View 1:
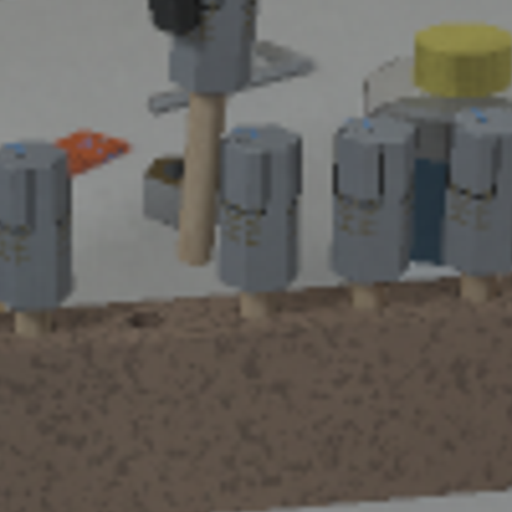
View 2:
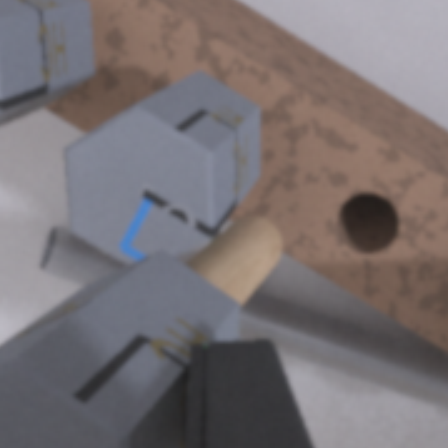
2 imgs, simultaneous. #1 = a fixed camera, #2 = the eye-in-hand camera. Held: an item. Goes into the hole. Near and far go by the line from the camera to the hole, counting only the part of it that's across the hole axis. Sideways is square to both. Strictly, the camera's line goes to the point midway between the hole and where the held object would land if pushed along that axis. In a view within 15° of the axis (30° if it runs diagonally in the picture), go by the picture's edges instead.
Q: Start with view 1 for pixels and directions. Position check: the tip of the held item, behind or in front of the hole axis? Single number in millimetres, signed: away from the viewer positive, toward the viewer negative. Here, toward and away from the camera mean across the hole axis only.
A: 10.6
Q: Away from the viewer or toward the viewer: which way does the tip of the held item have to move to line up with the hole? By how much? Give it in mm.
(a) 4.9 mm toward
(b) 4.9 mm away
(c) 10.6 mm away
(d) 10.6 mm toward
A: d
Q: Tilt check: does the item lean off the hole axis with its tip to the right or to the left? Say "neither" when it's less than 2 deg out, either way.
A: Left
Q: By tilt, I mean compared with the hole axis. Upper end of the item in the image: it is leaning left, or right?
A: right
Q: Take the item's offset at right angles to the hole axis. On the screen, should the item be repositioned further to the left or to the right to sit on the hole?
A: It should be repositioned further to the left.
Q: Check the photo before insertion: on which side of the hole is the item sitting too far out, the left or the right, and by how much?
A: The right, 11.3 mm
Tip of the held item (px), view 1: (194, 258)
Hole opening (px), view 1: (146, 319)
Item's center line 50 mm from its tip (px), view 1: (212, 51)
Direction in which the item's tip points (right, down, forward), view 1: [-0.05, 0.87, 0.49]
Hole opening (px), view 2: (367, 223)
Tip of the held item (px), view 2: (252, 245)
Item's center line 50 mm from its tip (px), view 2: (139, 359)
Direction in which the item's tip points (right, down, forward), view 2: [0.21, -0.35, 0.91]
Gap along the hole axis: 10.7 mm
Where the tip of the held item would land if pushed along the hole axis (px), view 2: (263, 226)
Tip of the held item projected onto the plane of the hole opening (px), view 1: (194, 300)
